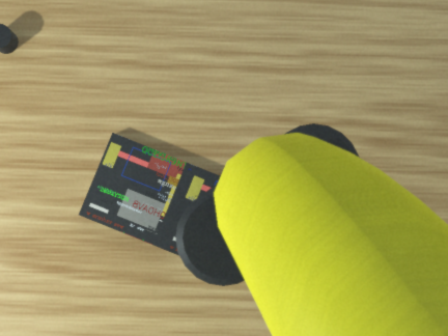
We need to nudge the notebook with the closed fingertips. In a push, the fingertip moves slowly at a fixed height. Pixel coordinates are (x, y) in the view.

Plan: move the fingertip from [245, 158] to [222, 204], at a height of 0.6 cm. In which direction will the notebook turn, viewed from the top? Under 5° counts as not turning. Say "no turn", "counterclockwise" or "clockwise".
clockwise
